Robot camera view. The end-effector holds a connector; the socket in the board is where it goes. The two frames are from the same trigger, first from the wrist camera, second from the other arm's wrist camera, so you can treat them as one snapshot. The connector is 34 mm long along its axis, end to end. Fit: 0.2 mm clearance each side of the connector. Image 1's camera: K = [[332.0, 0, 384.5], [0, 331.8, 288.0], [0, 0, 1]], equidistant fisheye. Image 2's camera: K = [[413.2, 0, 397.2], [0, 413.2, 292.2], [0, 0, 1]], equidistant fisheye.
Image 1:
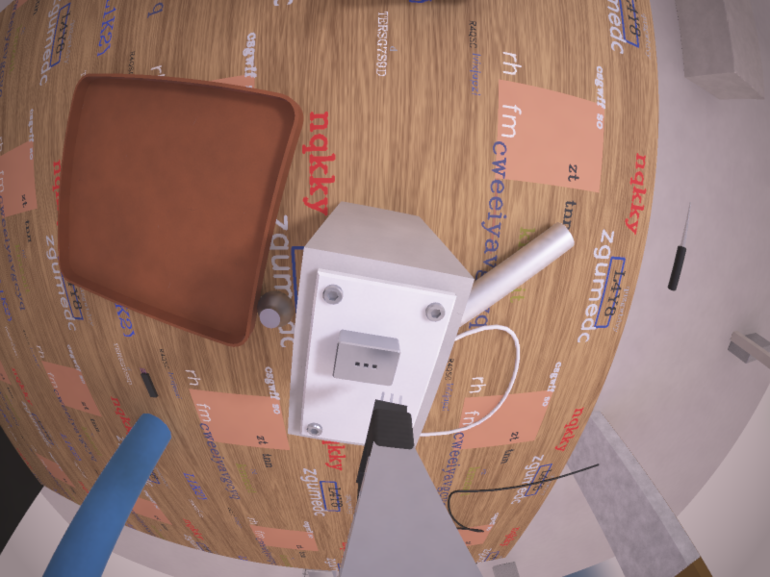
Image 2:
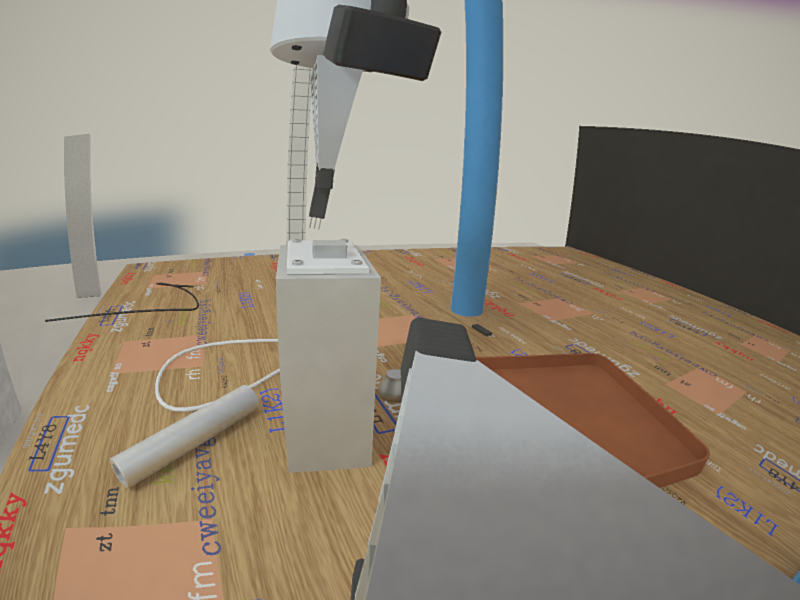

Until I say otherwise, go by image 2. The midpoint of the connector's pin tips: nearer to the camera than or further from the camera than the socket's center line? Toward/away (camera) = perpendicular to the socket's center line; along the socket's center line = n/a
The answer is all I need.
further

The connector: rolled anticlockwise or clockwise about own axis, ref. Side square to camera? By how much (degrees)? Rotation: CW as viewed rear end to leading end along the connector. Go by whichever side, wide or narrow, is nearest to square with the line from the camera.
Hard to tell from this view: somewhere between 1° clockwise and 43° anticlockwise. A closer look or another angle would help.

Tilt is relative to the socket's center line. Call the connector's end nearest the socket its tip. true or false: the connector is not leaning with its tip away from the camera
false
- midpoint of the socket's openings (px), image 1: (365, 365)
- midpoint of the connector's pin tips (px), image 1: (392, 394)
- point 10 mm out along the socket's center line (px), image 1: (365, 386)
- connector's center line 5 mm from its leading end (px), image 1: (390, 404)
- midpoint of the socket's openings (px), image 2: (329, 242)
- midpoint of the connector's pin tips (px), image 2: (314, 228)
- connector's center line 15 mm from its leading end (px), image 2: (319, 202)
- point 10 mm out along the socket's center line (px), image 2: (330, 224)
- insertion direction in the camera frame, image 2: [-0.07, 0.95, 0.31]
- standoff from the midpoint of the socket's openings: 7.0 mm
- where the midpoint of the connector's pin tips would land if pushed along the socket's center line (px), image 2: (314, 240)
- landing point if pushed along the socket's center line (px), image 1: (390, 380)
